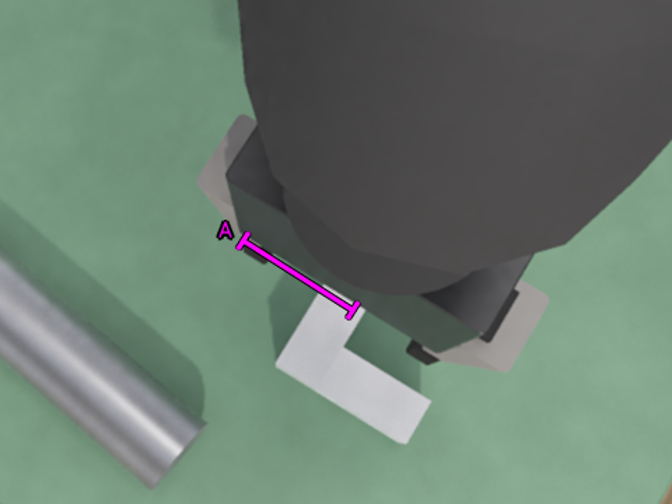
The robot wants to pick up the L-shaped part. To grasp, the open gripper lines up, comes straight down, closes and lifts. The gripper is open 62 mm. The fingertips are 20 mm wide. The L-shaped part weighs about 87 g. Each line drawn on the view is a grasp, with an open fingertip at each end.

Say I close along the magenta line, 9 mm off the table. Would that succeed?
No.
